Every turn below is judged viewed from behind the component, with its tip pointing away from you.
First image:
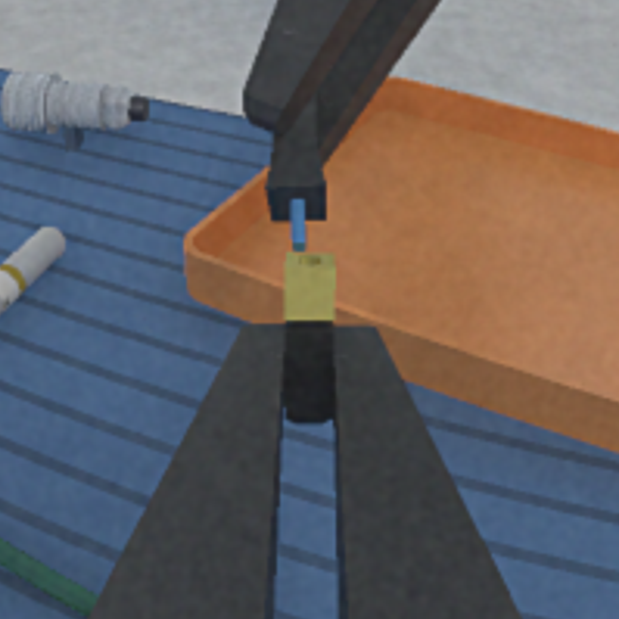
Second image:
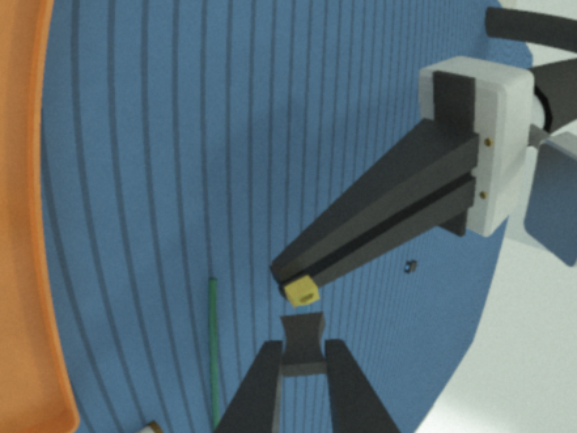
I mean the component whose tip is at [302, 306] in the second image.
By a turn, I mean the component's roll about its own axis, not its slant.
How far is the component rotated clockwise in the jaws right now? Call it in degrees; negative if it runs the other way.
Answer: -9
